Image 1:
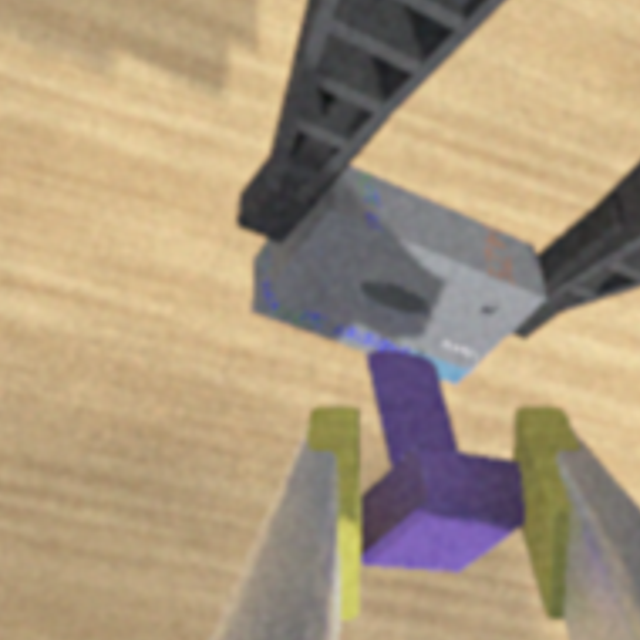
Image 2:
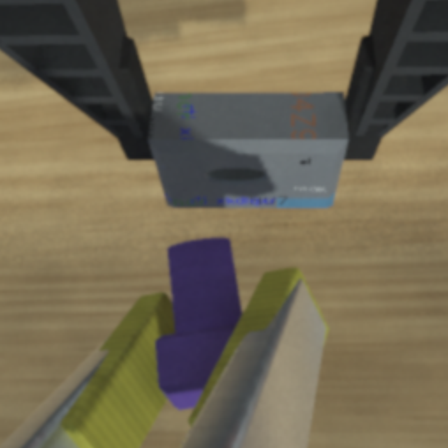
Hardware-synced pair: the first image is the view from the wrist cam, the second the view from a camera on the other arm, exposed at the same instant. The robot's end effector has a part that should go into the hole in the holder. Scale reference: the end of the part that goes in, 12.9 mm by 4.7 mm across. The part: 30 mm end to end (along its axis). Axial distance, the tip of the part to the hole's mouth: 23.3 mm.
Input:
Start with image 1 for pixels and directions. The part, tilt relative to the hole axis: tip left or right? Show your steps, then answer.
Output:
Tip at [401, 361]
30 mm back along its center line: [446, 543]
If it were straight, that would be at [416, 536]
The difference has a component of 29.4 px right
At about 7.48 px/mm, that's 29.4 / 7.48 = 3.9 mm
Its tail end leans asin(3.9 / 30) = 7° that way, so its tip points left
Answer: Left
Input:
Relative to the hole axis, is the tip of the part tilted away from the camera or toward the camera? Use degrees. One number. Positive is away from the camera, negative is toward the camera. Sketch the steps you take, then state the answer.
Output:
Tip at [401, 361]
30 mm back along its center line: [446, 543]
If it were straight, that would be at [416, 536]
The difference has a component of 12.9 px away from the camera
At about 3.76 px/mm, that's 12.9 / 3.76 = 3.4 mm
Its tail end leans asin(3.4 / 30) = 7° that way, so its tip points toward the camera
Answer: -7
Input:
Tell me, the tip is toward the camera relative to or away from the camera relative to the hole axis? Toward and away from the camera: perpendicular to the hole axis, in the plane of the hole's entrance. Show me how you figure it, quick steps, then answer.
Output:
Image 1: tip at [401, 361], hole at [394, 300]
Image 2: tip at [198, 244], hole at [236, 176]
Let g be the gap along the axis, d the offset away from image 1's camera, and s the offset to the right in image 1
s ≈ 0.2 mm
In image 1 it looks 9.2 mm out along the axis: 0.74 g + 0.68 d = 9.2
In image 2 it looks -7.2 mm across the axis (right is positive): 0.63 d + 0.78 s = -7.2
Solving: g = 23.2 mm, d = -11.7 mm
Answer: Toward
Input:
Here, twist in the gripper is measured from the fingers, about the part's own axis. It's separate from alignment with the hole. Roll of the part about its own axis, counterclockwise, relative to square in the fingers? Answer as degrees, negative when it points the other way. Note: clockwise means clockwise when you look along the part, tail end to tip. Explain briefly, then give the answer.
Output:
Across its tip, its midline runs from [366, 354] to [434, 367]
Square in the fingers, that would run from [360, 367] to [441, 354]
So it's rolled about 32° clockwise
Answer: -32
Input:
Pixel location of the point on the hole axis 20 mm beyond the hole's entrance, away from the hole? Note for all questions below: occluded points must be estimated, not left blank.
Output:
[402, 391]
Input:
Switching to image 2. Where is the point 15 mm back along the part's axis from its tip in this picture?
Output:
[208, 314]
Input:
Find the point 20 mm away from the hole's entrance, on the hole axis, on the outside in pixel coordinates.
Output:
[234, 251]
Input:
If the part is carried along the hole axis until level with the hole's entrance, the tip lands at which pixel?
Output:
[204, 151]
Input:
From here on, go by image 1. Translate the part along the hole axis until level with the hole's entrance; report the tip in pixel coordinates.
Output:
[391, 252]
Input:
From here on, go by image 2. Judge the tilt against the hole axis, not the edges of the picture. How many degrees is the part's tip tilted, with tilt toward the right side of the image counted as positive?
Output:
-10°
